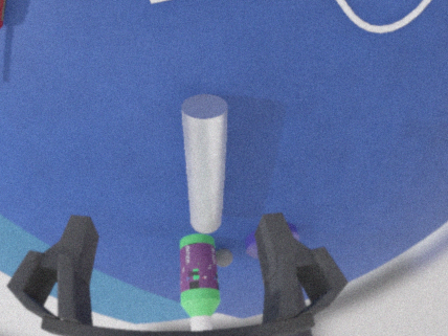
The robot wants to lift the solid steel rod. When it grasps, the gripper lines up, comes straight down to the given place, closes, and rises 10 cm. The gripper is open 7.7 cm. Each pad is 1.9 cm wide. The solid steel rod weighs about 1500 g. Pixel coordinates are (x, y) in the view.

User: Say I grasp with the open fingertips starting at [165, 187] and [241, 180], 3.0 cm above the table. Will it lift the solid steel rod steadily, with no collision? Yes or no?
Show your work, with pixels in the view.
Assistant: Way in: clear.
The fingers overlap it by 0.8 cm from their tips.
They meet a corner or a slope.
That's too steep for friction to hold.
Answer: No
